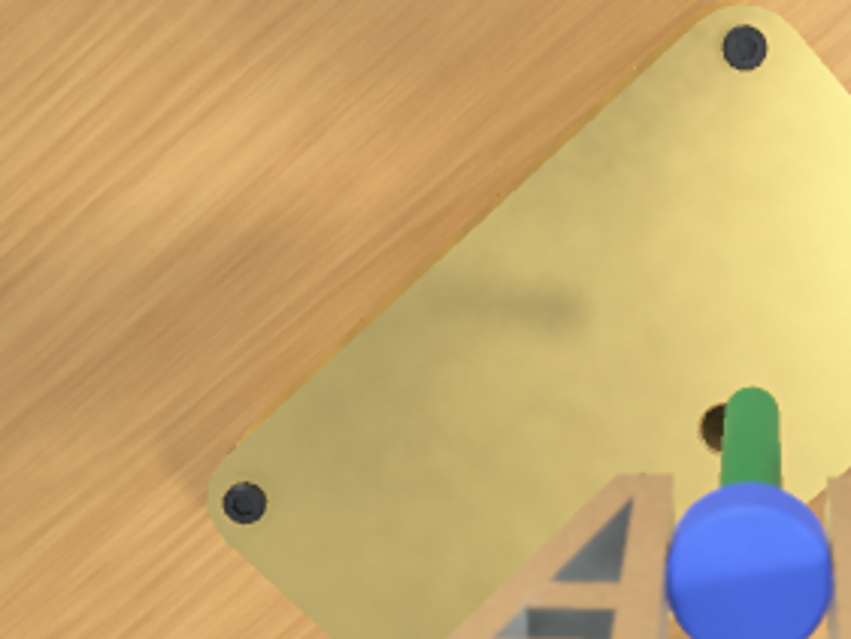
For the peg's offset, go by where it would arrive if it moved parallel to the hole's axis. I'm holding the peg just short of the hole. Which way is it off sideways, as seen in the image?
Right.
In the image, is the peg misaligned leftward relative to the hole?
No
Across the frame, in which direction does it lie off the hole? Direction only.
right
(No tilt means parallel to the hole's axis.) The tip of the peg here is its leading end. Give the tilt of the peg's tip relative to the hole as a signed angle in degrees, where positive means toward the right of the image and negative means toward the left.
+5°
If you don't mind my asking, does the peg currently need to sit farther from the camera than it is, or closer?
farther
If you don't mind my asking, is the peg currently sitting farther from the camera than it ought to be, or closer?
closer
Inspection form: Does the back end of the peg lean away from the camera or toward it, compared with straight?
The back end leans 2° toward the camera.
